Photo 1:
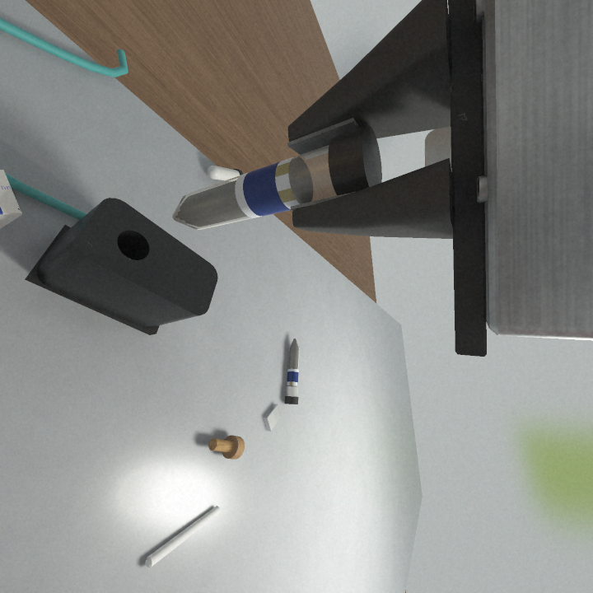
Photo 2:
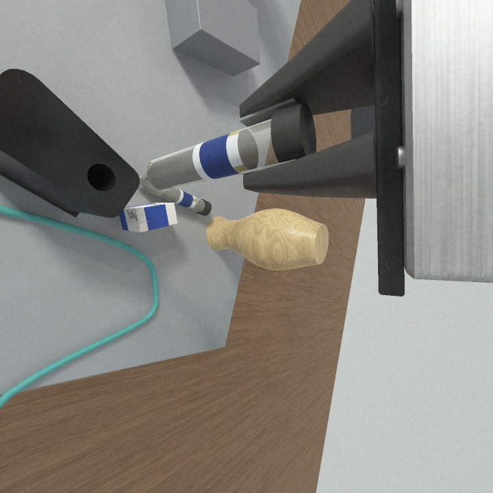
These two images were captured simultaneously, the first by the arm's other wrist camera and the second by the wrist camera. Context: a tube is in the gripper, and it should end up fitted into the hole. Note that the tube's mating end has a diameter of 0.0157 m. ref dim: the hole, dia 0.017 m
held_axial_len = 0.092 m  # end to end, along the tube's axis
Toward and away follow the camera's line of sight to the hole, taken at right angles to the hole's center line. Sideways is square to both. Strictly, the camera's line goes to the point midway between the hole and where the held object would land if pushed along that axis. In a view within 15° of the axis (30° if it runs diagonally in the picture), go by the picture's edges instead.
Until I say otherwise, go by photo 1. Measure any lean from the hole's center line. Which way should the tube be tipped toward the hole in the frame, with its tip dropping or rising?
dropping

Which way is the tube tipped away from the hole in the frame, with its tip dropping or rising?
rising

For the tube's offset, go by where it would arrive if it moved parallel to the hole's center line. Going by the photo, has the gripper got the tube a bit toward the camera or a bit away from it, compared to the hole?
A bit toward the camera, 1.0 mm.
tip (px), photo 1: [176, 217]
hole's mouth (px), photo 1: [134, 245]
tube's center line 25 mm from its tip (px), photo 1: [212, 206]
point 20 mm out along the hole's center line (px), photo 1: [153, 233]
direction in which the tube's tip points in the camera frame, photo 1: [-0.85, 0.01, 0.53]
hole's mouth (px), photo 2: [102, 177]
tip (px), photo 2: [143, 179]
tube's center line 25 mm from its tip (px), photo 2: [174, 171]
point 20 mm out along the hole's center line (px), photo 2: [119, 177]
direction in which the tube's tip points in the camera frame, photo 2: [-0.85, 0.01, 0.53]
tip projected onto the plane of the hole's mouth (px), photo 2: [104, 179]
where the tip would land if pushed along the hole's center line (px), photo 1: [130, 243]
